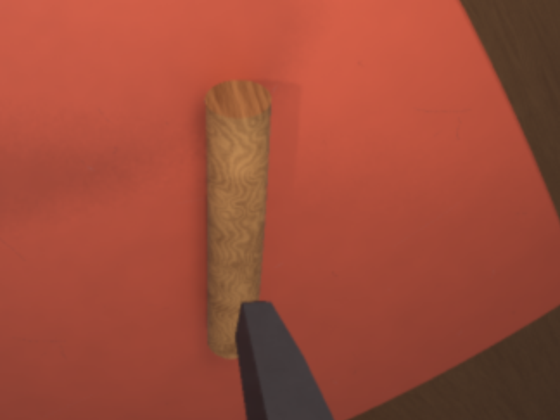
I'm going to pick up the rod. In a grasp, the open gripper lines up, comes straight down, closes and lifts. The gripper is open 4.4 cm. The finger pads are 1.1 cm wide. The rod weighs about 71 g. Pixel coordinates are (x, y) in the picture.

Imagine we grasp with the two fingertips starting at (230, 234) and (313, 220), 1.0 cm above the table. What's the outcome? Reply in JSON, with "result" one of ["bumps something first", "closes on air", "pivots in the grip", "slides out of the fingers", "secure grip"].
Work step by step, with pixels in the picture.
Way in: a finger hits the rod at (236, 266).
Answer: {"result": "bumps something first"}
